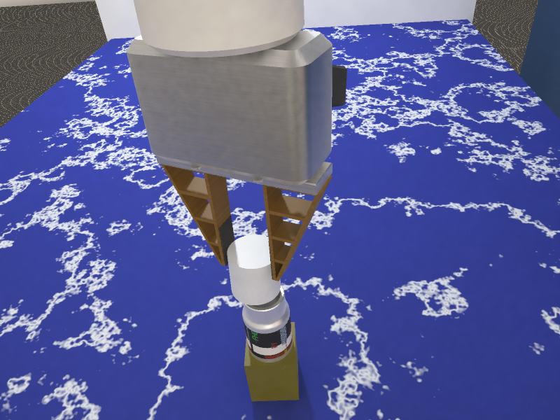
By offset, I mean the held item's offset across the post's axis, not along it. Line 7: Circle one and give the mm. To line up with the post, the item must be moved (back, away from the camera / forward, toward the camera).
Forward, toward the camera, 2.2 mm
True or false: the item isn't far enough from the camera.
False
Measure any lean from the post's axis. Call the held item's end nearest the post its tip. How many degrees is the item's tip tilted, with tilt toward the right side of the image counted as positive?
-3°
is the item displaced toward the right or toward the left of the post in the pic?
toward the left
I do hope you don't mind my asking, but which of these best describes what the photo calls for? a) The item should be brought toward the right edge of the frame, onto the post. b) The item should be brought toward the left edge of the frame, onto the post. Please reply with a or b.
a
